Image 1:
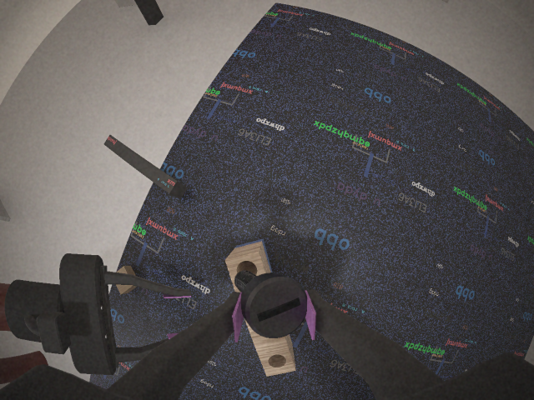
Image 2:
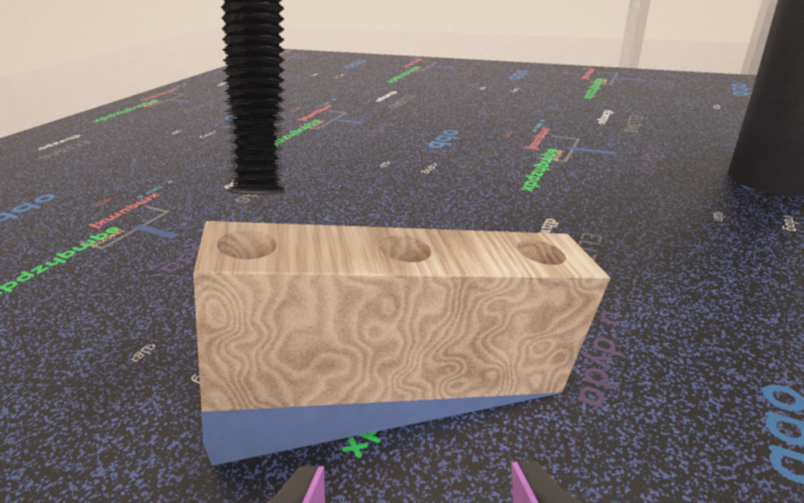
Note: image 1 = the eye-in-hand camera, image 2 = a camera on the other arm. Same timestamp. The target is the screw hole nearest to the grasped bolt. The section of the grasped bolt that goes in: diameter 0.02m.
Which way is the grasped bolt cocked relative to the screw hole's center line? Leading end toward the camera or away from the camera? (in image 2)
Toward
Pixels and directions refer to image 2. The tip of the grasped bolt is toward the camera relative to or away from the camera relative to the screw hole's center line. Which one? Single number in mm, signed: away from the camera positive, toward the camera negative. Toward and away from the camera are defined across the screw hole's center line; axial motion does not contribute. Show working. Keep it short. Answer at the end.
Image 2: leading end at (256, 192), screw hole at (247, 244)
Image 1: leading end at (244, 280), screw hole at (246, 270)
Let g be the gap along the axis, d the offset away from image 2's camera, and s the offset to the right in image 2
s ≈ 3.1 mm
In image 2 it looks 17.8 mm out along the axis: 0.86 g + 0.5 d = 17.8
In image 1 it looks 1.0 mm across the axis (right is positive): 0.79 d + 0.61 s = 1.0
Solving: g = 21.4 mm, d = -1.1 mm
Final answer: -1.1
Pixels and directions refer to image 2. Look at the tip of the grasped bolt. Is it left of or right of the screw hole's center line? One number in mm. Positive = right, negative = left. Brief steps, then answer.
Leading end at (256, 192), screw hole at (247, 244)
Gap along the axis ≈ 21.4 mm
Pushed straight in, it lands at (256, 246)
Its miss has a component of 9.0 px right
Scale that way ≈ 2.85 px/mm
Offset = 9.0 / 2.85 = 3.2 mm
Final answer: 3.2
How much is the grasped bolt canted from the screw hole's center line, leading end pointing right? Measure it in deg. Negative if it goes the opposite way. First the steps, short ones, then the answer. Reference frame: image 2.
Leading end at (256, 192)
50 mm back along its center line: (253, 38)
If it were straight, that would be at (258, 38)
The difference has a component of 4.7 px left
At about 3.36 px/mm, that's 4.7 / 3.36 = 1.4 mm
Its rear end leans asin(1.4 / 50) = 2° that way, so its leading end points right
Final answer: 2
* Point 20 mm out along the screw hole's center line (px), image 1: (244, 276)
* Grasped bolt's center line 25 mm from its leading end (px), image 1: (250, 285)
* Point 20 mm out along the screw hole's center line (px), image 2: (247, 194)
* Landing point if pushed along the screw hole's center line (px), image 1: (246, 273)
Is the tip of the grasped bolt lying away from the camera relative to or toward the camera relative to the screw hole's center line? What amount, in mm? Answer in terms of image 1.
3.2 mm away
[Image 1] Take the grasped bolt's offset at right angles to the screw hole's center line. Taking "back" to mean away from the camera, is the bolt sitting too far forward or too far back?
too far back
